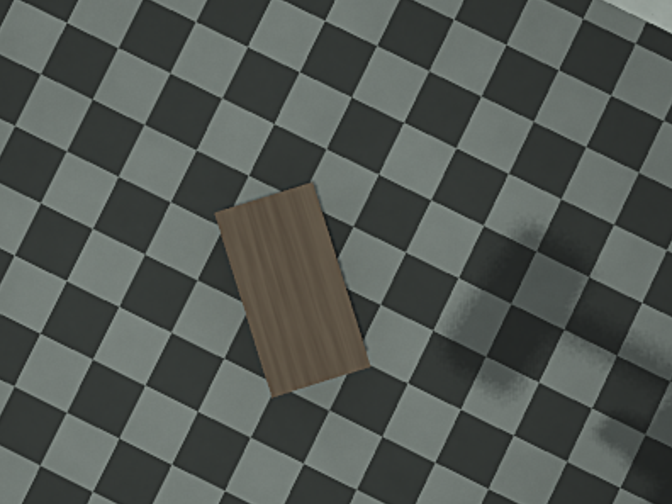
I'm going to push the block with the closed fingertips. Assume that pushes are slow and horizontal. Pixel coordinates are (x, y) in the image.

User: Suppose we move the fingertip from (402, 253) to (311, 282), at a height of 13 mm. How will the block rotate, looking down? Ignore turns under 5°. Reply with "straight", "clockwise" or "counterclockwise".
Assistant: straight
